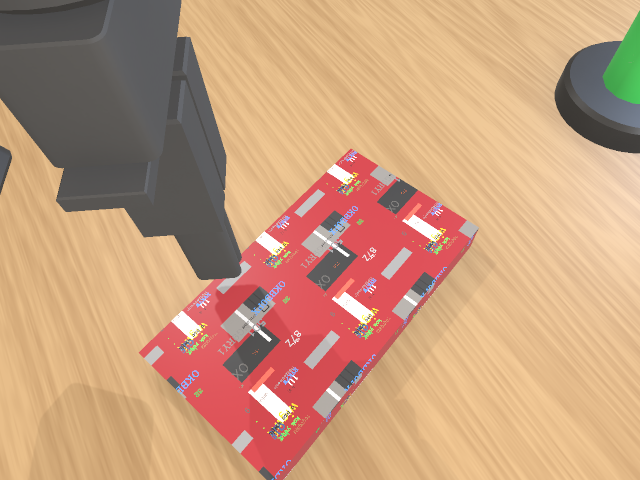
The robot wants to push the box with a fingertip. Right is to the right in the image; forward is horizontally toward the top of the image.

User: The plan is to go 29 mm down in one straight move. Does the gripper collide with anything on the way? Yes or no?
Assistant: Yes
